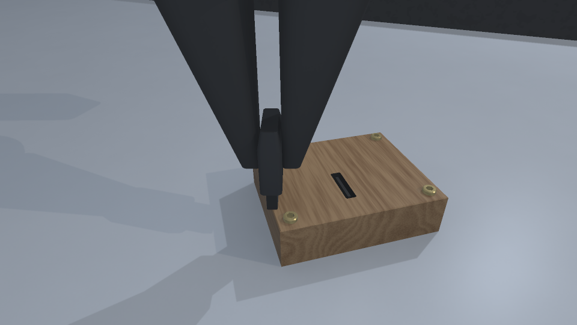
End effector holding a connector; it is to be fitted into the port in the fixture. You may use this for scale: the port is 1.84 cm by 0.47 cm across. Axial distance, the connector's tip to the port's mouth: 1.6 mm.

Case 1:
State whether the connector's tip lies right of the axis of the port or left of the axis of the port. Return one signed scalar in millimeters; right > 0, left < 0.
-29
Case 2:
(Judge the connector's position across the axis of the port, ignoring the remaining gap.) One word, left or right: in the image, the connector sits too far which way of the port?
left
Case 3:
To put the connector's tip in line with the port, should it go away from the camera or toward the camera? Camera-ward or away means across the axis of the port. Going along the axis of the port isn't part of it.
away
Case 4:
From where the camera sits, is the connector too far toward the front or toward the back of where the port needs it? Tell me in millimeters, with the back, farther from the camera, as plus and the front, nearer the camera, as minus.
-10 mm
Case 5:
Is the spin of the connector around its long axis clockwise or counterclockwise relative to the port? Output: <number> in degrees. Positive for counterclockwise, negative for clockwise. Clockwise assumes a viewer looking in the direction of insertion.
-16
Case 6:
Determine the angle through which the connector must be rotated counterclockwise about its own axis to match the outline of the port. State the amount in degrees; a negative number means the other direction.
16
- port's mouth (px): (342, 184)
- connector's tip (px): (273, 195)
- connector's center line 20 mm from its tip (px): (271, 153)
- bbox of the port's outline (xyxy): [330, 172, 357, 198]
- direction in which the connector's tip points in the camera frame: [0.00, 0.82, 0.58]
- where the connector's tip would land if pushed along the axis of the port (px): (273, 198)
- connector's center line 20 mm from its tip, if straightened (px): (271, 152)
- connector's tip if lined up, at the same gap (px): (343, 181)
